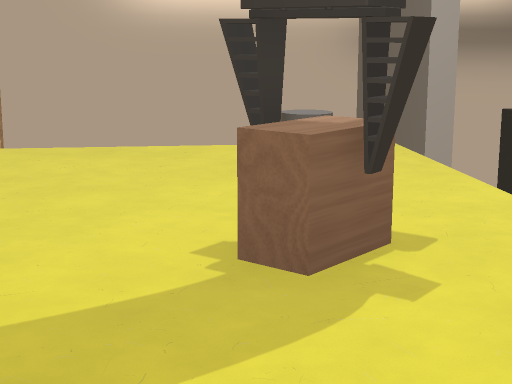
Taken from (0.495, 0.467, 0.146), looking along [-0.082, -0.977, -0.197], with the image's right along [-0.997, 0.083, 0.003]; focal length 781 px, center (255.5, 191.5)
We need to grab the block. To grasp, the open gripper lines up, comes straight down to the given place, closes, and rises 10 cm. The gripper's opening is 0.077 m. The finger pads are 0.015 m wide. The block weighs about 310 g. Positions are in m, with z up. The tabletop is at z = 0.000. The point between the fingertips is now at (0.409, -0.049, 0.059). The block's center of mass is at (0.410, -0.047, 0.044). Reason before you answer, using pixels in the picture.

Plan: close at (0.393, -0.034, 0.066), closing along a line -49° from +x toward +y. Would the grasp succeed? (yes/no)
Open fingertips: (302, 153) and (396, 166)
Their height above the table: 0.066 m
Way in: a finger hits the block at (305, 121).
Answer: no
